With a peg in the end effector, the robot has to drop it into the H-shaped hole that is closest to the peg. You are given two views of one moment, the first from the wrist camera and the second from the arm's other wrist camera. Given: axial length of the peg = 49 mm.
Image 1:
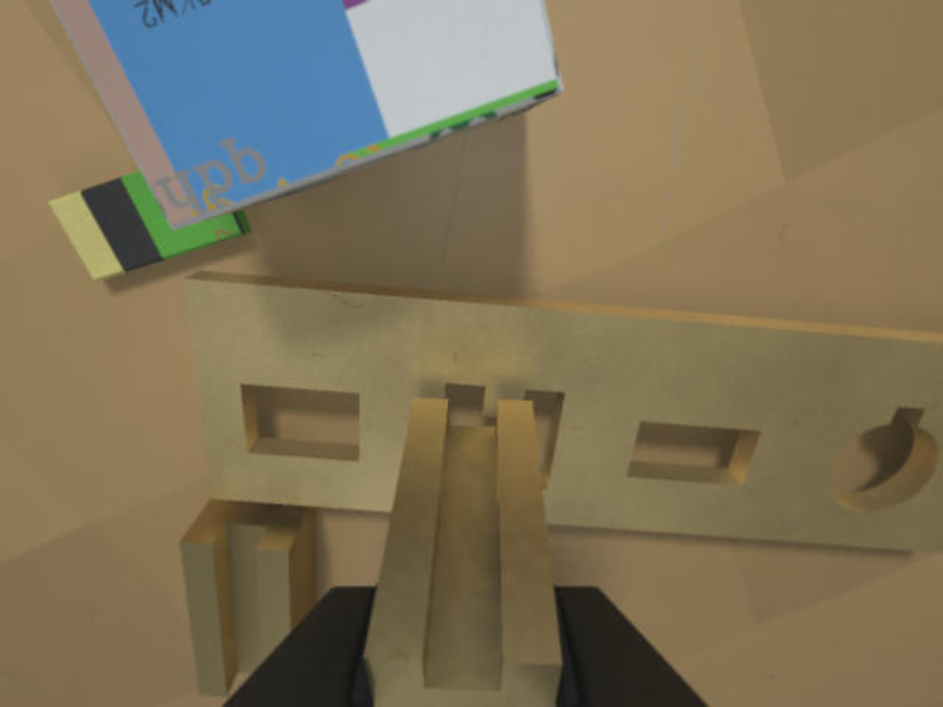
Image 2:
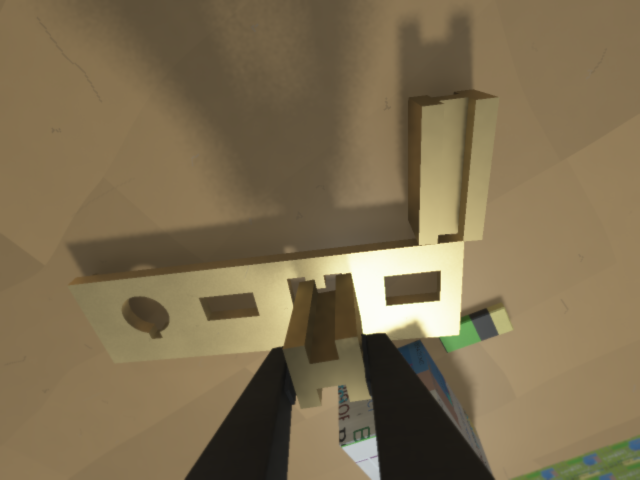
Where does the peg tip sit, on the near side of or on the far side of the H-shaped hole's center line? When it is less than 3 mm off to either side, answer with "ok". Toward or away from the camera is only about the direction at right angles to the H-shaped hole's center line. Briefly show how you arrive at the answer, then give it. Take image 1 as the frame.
Image 1: leading end at (472, 443), H-shaped hole at (498, 439)
Image 2: leading end at (330, 300), H-shaped hole at (318, 298)
Let g be the gap along the axis, d the offset away from image 1's camera, and s the offset to the right in image 1
s ≈ -5.5 mm
In image 1 it looks 0.4 mm out along the axis: 0.52 g + 0.85 d + 0.04 s = 0.4
In image 2 it looks 0.8 mm out along the axis: 0.61 g - 0.75 d + 0.27 s = 0.8
Solving: g = 2.6 mm, d = -0.9 mm
Answer: ok

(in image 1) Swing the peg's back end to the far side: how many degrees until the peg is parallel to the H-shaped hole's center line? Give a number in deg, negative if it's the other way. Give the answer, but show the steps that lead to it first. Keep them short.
If it were straight, the peg would be seen about 32° from end-on
It's seen about 43° from end-on
Its back end leans 43 - 32 = 11° to the far side, so its leading end points to the near side
Answer: -11

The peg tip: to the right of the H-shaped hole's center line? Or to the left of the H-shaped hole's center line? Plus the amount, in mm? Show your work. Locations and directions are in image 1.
Leading end at (472, 443), H-shaped hole at (498, 439)
Gap along the axis ≈ 2.6 mm
Pushed straight in, it lands at (472, 436)
Its miss has a component of 26.5 px left
Scale that way ≈ 4.77 px/mm
Offset = 26.5 / 4.77 = 5.6 mm
Answer: 5.6 mm left

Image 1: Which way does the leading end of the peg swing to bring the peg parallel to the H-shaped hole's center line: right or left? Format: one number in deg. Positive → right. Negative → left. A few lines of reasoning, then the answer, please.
Leading end at (472, 443)
30 mm back along its center line: (467, 573)
If it were straight, that would be at (473, 548)
The difference has a component of 7.5 px left
At about 6.46 px/mm, that's 7.5 / 6.46 = 1.2 mm
Its back end leans asin(1.2 / 30) = 2° that way, so its leading end points right
Answer: -2

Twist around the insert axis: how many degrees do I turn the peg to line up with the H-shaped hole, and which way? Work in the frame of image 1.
5°, clockwise

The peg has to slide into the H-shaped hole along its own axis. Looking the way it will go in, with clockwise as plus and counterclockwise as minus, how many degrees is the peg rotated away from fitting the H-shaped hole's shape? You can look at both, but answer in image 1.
-5°

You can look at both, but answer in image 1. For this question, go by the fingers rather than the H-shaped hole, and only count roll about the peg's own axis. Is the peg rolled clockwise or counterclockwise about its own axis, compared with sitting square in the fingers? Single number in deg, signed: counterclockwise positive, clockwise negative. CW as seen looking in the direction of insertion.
0
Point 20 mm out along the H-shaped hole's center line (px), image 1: (504, 499)
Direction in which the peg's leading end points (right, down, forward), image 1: [0.04, -0.56, 0.83]
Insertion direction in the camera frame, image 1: [0.01, -0.40, 0.92]
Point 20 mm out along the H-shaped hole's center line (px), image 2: (316, 329)
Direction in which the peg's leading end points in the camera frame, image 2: [0.06, -0.32, 0.94]
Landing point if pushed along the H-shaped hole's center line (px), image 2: (330, 297)

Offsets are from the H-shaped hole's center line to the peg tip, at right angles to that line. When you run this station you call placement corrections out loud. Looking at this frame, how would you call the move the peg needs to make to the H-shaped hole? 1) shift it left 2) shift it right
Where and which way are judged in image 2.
1
